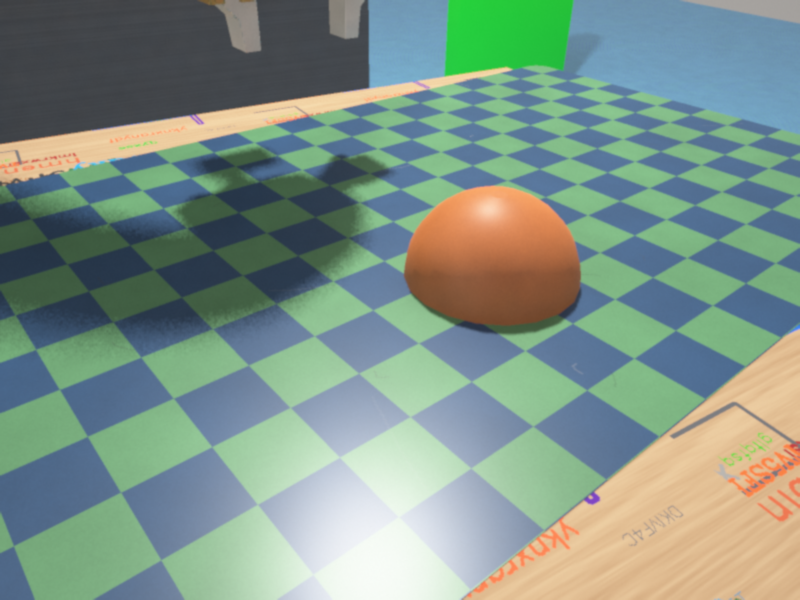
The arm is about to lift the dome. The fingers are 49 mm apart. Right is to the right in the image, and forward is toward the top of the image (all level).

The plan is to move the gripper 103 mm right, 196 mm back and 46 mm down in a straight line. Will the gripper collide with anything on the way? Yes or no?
Yes
